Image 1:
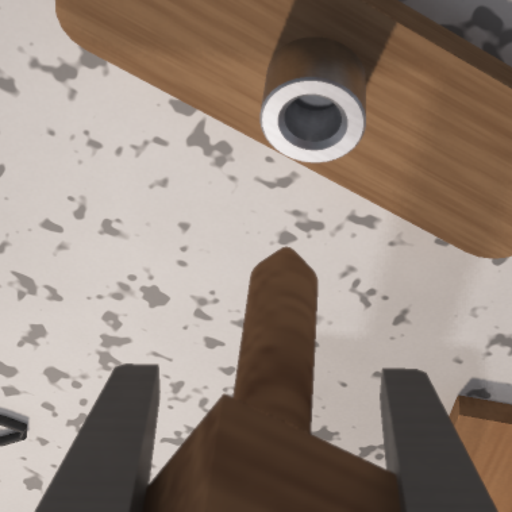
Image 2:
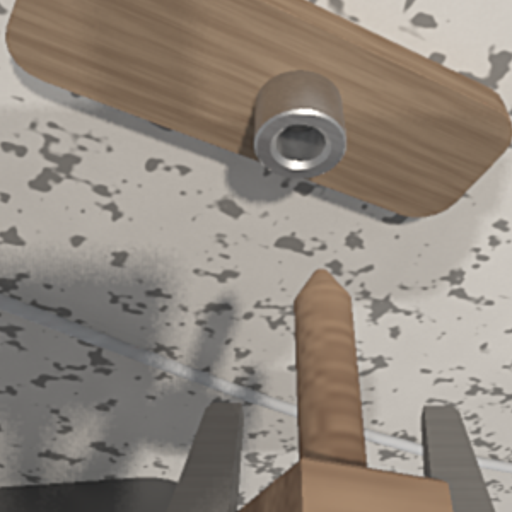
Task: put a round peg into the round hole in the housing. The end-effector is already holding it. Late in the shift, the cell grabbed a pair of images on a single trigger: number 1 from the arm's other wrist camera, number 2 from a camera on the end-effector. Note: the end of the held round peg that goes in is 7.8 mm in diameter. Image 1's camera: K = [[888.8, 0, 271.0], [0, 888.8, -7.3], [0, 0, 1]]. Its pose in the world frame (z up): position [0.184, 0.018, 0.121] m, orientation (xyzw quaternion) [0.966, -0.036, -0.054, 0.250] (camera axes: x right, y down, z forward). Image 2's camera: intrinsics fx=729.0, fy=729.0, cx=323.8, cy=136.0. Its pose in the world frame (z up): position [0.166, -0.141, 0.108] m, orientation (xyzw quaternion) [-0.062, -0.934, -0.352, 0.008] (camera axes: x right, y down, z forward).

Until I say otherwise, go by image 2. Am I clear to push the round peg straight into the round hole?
No. Swing the round peg's back end 3 deg toward the viewer, pivoting on its tip. Move the round peg 1.9 mm to the left. Then guide it straight in.
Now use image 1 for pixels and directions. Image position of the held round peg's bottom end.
[286, 253]
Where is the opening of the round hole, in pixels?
[312, 122]
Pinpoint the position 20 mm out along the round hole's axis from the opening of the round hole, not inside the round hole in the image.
[305, 221]
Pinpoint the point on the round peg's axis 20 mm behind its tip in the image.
[273, 394]
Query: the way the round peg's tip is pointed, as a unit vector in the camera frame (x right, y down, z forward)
[0.08, -0.44, 0.90]
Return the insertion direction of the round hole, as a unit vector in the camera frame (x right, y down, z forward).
[0.09, -0.49, 0.87]
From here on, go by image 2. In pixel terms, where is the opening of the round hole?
[300, 147]
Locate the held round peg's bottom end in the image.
[320, 272]
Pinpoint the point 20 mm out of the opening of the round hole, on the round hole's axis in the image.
[305, 239]
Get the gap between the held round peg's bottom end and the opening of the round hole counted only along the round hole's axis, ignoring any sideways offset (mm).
26.0
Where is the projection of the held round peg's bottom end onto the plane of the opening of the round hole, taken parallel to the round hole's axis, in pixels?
[312, 148]
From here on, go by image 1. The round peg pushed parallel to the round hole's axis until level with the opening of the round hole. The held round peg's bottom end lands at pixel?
[299, 119]
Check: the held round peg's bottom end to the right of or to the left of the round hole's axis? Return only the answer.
Left
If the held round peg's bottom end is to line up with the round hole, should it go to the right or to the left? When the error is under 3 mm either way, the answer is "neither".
neither
